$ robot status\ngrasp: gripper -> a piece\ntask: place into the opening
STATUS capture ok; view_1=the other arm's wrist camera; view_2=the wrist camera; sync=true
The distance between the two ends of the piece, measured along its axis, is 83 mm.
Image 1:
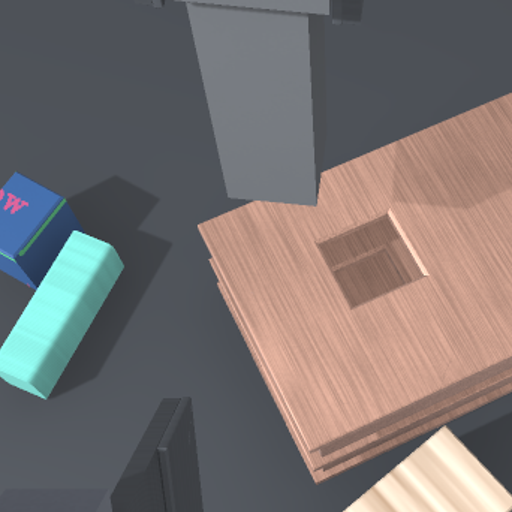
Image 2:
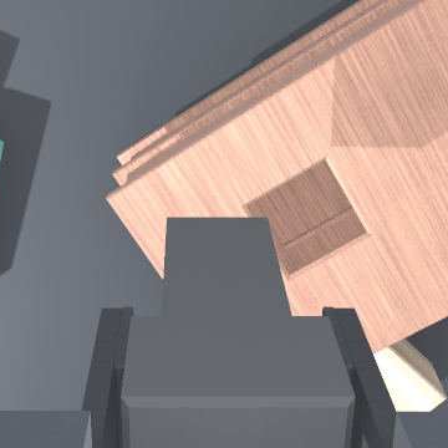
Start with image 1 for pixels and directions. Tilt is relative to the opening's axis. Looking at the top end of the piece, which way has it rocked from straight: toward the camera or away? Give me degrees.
Away from the camera, 2°
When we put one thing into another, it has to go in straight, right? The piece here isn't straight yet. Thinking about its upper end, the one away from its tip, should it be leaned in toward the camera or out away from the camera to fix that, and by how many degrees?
In toward the camera, 2 degrees.
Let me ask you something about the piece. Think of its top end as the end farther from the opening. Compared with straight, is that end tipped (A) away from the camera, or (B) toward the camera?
A
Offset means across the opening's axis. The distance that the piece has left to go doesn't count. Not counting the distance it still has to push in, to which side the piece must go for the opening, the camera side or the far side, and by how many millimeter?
To the camera side, 6.4 mm.
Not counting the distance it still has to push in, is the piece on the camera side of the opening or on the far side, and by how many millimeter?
On the far side, 6.4 mm.
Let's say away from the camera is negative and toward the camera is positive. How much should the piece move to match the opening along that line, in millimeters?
+6.4 mm
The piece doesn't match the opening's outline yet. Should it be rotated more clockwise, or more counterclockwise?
It should be rotated more counterclockwise.
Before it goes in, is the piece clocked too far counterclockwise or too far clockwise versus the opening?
clockwise
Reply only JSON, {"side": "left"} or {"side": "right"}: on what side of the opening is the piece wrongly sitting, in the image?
{"side": "left"}
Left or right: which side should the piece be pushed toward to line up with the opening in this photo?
right
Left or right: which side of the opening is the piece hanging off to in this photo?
left
